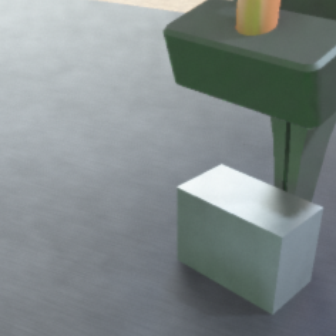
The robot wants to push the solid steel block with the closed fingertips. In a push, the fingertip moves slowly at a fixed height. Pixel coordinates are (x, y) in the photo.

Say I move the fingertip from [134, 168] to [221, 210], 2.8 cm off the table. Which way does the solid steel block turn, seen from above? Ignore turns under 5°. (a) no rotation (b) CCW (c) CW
a

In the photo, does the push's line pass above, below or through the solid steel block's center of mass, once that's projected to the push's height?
Through it

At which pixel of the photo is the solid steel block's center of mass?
[245, 235]
